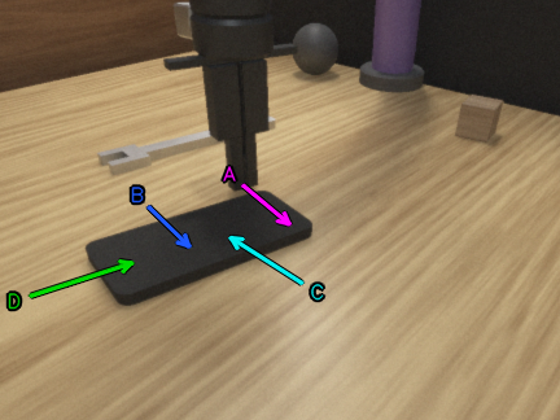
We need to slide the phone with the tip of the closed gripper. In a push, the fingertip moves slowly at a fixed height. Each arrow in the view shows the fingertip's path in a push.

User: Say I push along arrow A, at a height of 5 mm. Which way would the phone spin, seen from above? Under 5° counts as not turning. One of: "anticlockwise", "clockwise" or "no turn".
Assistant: clockwise
